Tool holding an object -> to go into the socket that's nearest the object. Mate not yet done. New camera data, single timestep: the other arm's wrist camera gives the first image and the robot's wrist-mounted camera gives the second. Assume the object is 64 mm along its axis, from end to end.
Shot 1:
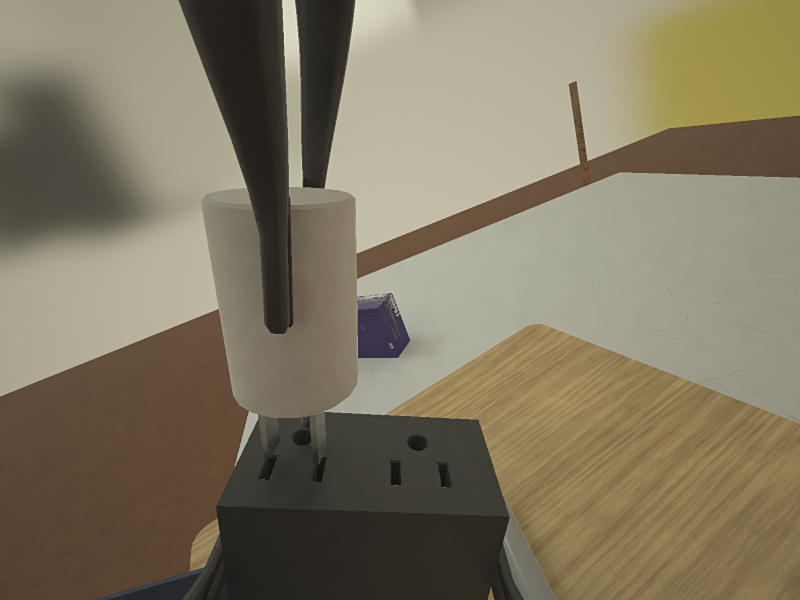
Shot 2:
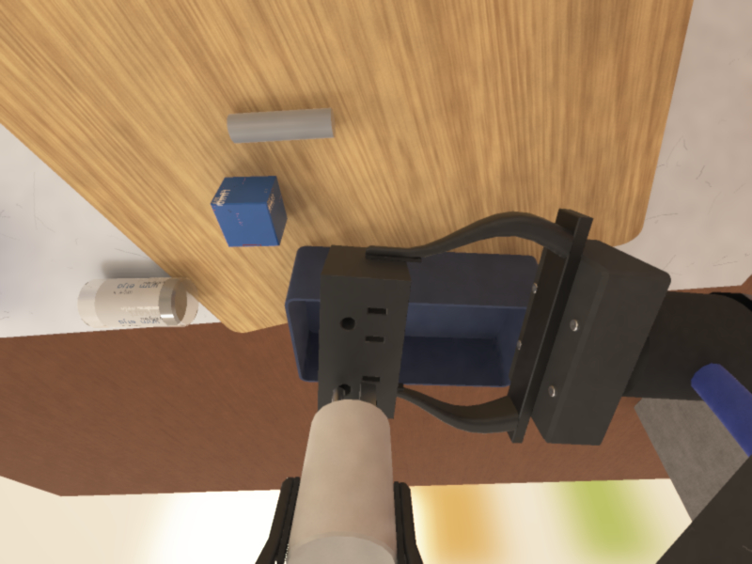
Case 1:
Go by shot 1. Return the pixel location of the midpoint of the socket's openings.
(298, 452)
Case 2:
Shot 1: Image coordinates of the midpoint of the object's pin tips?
(303, 438)
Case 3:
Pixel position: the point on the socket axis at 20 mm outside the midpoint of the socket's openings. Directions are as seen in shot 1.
(296, 389)
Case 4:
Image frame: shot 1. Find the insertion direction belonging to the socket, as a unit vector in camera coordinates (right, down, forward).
[-0.08, 0.92, 0.38]
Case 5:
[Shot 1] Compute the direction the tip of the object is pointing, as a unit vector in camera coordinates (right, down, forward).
[-0.03, 0.92, 0.38]
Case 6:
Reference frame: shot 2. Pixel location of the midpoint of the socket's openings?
(358, 390)
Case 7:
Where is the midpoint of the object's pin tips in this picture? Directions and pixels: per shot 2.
(352, 393)
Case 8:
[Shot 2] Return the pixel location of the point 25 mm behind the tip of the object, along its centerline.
(349, 443)
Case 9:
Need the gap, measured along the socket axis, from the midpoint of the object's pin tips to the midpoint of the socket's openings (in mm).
2.7
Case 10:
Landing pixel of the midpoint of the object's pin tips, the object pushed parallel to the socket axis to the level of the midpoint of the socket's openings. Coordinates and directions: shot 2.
(353, 389)
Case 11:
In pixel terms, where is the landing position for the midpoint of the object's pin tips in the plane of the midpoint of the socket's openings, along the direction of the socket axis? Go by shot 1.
(303, 446)
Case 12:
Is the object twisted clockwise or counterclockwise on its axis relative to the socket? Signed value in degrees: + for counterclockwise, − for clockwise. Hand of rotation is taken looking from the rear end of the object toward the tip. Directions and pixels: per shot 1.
-8
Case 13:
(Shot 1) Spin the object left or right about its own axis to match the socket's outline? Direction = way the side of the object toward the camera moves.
Right
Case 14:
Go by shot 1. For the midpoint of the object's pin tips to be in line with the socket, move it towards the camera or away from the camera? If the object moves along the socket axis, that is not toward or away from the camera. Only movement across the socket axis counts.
Towards
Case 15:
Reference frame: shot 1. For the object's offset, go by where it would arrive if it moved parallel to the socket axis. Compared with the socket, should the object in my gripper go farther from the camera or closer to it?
It should go closer to the camera.
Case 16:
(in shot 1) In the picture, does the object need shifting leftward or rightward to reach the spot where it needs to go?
It needs shifting leftward.
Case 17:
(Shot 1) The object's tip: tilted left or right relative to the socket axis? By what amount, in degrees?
3° right
